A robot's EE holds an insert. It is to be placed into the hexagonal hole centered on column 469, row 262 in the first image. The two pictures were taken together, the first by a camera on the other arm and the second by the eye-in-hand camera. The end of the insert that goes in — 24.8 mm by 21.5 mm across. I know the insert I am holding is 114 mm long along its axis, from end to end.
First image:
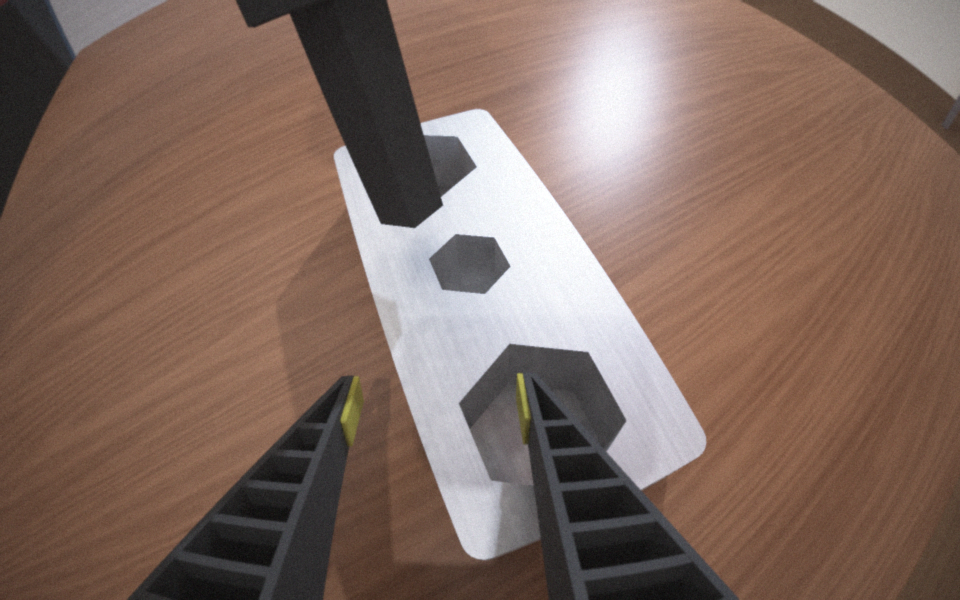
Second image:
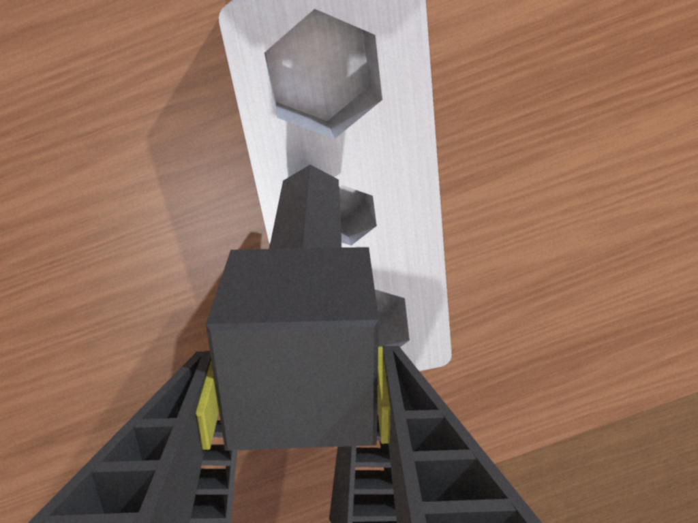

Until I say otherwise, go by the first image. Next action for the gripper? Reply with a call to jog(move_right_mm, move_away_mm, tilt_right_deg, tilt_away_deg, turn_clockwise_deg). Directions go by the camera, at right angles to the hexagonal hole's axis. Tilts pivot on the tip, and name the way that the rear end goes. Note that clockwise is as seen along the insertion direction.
jog(17.1, -15.6, 6, 2, -7)
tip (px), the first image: (409, 201)
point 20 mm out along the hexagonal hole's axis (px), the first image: (466, 222)
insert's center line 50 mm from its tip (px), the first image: (364, 76)
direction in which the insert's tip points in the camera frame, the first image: [0.12, 0.49, 0.86]
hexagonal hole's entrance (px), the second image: (346, 216)
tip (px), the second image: (311, 195)
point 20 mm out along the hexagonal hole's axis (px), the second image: (353, 234)
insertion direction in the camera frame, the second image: [-0.14, -0.44, 0.89]
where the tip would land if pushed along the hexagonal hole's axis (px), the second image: (308, 180)
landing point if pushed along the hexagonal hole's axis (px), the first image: (416, 236)
